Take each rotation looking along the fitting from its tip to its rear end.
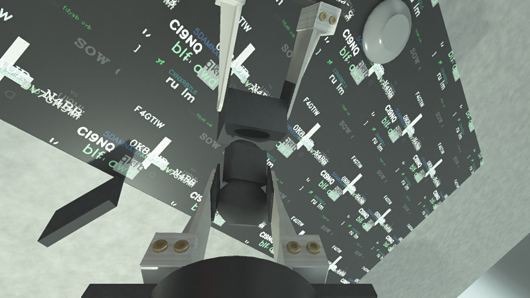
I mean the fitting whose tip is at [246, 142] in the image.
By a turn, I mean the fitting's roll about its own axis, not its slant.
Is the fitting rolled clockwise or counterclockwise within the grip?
counterclockwise
